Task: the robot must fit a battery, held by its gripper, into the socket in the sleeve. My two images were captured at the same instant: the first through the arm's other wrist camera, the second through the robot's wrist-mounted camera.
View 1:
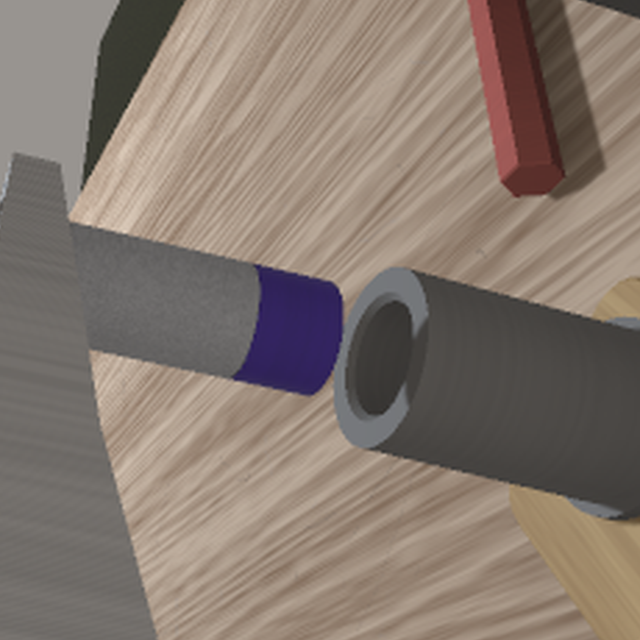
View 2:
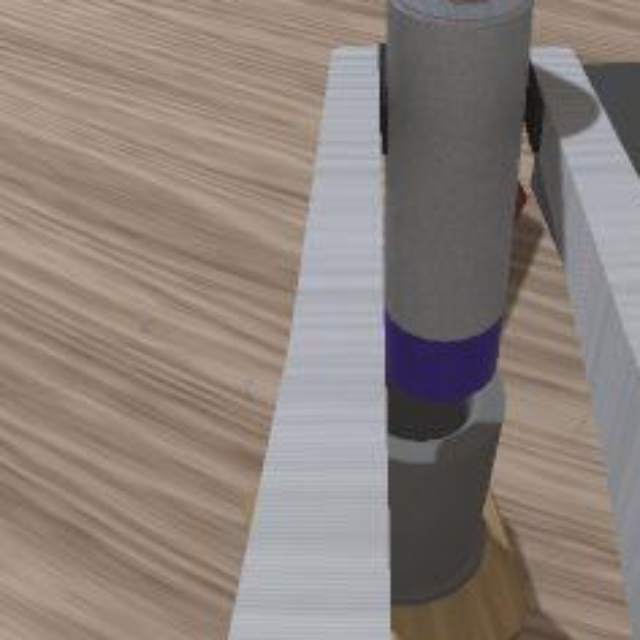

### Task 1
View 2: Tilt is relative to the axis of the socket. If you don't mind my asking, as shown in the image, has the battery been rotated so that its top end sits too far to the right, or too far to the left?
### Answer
Its top end sits 2° too far to the left.
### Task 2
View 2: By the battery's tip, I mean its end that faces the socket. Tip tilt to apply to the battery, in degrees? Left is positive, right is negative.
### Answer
+2°
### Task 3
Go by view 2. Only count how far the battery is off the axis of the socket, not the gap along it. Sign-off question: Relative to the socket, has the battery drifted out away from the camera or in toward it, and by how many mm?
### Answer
In toward the camera, 2.6 mm
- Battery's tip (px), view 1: (319, 338)
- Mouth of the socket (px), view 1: (377, 356)
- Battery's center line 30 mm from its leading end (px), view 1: (135, 297)
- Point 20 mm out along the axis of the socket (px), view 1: (262, 327)
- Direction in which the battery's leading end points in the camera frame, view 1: [0.97, 0.22, 0.14]
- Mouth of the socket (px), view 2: (418, 394)
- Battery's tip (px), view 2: (440, 360)
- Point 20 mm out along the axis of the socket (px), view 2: (428, 312)
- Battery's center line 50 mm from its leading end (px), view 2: (455, 94)
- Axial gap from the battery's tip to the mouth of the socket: 12.0 mm
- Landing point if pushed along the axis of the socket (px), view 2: (434, 407)
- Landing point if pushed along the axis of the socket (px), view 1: (389, 356)
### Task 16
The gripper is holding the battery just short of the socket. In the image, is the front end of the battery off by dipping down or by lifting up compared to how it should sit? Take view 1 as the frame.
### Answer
up
